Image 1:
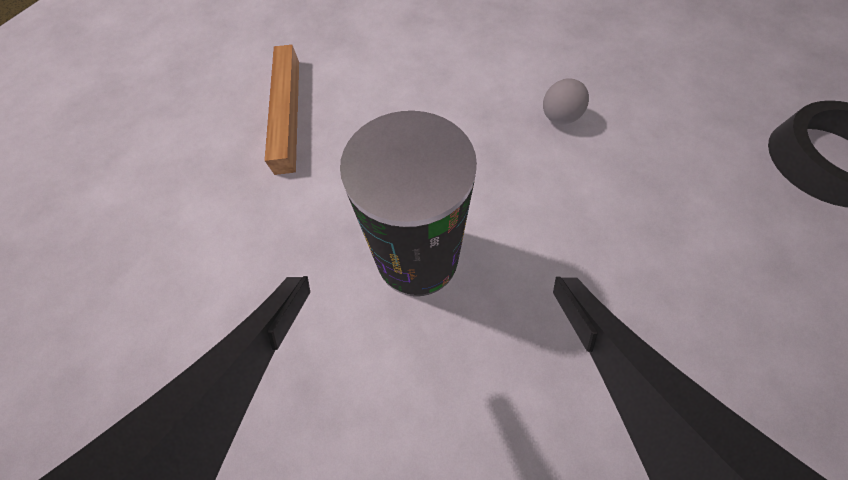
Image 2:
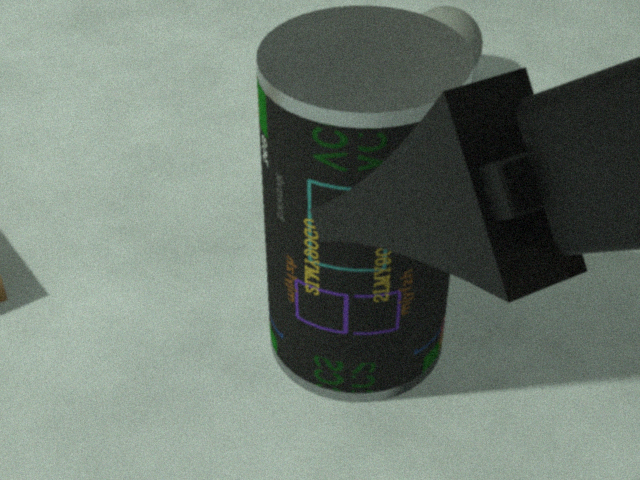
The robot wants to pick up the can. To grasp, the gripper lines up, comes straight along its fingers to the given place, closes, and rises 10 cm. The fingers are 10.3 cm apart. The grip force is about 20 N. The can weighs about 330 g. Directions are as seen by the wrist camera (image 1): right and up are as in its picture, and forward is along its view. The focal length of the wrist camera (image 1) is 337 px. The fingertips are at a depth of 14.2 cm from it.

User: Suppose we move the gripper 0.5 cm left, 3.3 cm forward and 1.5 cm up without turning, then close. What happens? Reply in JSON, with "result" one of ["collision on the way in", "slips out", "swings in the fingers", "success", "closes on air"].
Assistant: {"result": "slips out"}

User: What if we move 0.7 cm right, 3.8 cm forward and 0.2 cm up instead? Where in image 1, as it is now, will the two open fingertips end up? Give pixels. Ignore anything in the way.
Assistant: [346, 271] and [538, 271]

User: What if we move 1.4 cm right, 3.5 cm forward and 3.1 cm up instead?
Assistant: [357, 217] and [554, 216]
